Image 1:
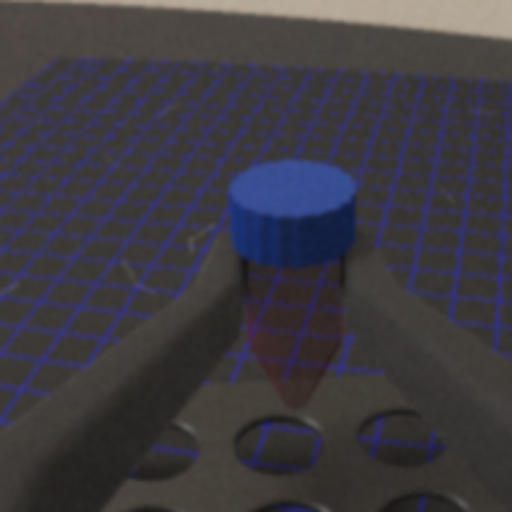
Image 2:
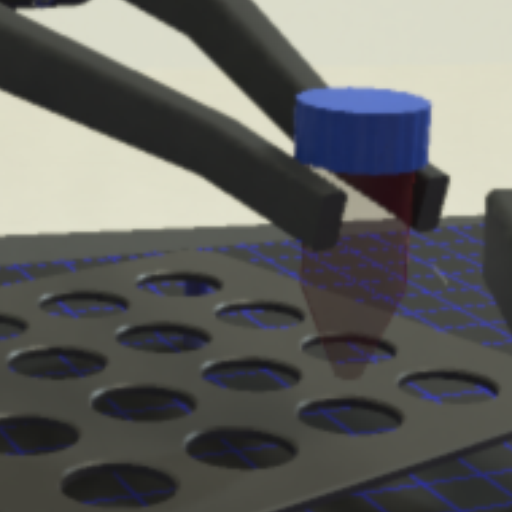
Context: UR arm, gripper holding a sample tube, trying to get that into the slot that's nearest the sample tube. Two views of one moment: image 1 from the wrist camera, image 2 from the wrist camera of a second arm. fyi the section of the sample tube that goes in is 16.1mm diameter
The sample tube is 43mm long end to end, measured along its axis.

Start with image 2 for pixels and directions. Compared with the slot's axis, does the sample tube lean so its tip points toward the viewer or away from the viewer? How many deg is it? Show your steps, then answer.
If it were straight, the sample tube would be seen about 70° from end-on
It's seen about 70° from end-on
Its back end leans 70 - 70 = 0°
Final answer: 0°
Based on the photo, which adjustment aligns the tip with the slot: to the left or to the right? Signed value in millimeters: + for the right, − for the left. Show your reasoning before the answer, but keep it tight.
Tip at (347, 375), slot at (349, 414)
Gap along the axis ≈ 7.8 mm
Pushed straight in, it lands at (344, 422)
Its miss has a component of 4.5 px to the left
Scale that way ≈ 6.38 px/mm
Offset = 4.5 / 6.38 = 0.7 mm
Final answer: 0.7
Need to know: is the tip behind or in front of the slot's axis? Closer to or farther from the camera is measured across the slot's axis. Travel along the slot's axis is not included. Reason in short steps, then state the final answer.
Image 2: tip at (347, 375), slot at (349, 414)
Image 1: tip at (296, 402), slot at (279, 443)
Let g be the gap along the axis, d the offset away from image 2's camera, and s the offset to the right in image 2
s ≈ -0.7 mm
In image 2 it looks 6.0 mm out along the axis: 0.93 g + 0.36 d = 6.0
In image 1 it looks 7.4 mm out along the axis: 0.75 g - 0.47 d + 0.47 s = 7.4
Solving: g = 7.9 mm, d = -3.8 mm
Final answer: in front
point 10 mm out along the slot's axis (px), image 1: (278, 401)
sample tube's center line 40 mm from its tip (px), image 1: (292, 206)
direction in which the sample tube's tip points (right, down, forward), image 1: [0.01, 0.86, 0.50]
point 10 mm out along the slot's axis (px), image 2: (353, 354)
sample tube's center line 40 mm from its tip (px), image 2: (362, 122)
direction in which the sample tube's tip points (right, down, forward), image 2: [-0.03, 0.96, 0.27]
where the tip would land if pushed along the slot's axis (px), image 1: (296, 434)
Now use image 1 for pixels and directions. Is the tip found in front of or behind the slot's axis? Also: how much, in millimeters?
behind, 2.3 mm
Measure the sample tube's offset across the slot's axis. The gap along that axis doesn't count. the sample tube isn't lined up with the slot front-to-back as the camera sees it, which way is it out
back, away from the camera
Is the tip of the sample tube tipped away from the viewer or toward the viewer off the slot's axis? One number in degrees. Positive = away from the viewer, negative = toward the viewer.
0
